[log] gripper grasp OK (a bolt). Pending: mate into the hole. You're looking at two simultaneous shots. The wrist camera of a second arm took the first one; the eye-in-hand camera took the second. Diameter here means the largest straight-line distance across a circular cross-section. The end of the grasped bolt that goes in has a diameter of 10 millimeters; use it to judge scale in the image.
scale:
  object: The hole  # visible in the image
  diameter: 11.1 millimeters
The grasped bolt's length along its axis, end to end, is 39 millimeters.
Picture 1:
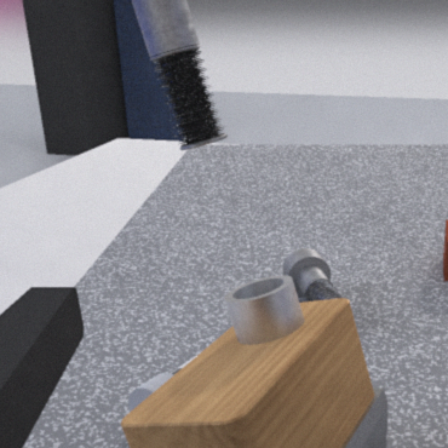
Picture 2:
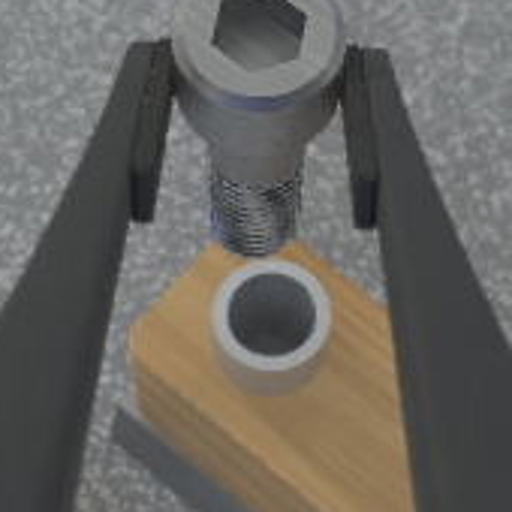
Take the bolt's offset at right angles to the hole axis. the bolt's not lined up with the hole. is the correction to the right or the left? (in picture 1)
to the right

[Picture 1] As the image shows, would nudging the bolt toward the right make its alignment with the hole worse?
No

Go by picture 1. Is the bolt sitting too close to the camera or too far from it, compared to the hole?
Too far

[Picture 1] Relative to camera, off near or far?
Far
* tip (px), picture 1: (204, 144)
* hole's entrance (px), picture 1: (258, 288)
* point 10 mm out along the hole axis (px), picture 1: (244, 242)
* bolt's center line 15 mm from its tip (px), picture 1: (179, 66)
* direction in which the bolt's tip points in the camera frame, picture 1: [0.26, 0.92, 0.29]
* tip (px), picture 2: (253, 219)
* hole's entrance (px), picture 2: (271, 314)
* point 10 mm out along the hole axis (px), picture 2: (273, 282)
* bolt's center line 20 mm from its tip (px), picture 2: (256, 132)
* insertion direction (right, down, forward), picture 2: [-0.02, 0.50, 0.87]
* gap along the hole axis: 31 mm
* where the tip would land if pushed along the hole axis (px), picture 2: (250, 324)
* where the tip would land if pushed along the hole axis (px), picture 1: (249, 287)
